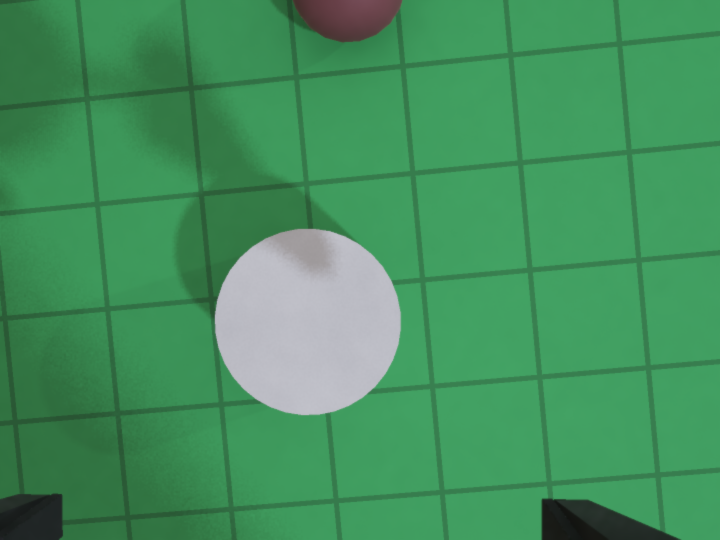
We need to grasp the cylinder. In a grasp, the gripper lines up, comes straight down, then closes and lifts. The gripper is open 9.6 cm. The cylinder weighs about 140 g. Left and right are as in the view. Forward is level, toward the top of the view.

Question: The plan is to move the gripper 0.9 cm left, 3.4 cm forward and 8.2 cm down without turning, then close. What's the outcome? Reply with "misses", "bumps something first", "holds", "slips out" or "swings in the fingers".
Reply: misses
